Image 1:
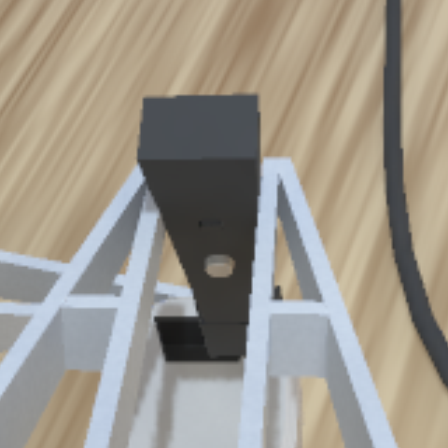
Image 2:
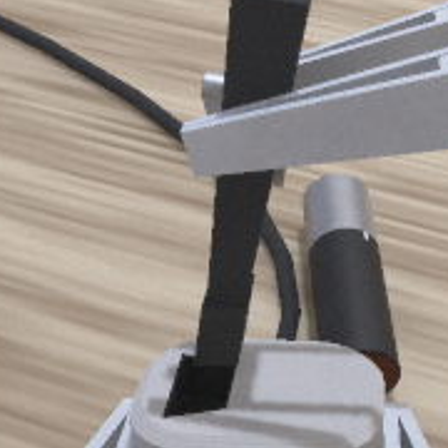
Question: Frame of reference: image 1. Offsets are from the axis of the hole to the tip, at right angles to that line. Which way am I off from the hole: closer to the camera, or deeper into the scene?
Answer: Closer to the camera.
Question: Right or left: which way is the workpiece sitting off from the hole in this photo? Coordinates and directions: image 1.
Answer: right
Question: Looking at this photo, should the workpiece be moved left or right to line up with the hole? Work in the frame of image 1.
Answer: It should be moved left.
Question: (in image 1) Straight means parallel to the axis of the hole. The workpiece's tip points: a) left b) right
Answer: b
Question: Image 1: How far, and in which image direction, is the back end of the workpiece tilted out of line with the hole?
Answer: 3° to the left
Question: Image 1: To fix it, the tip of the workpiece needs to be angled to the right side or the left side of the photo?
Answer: It needs to be angled to the left side.
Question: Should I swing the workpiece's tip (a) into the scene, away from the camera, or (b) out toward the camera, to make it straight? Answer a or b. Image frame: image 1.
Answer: b
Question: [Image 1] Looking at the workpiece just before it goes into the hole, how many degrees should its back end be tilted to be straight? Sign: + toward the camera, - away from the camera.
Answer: -9°
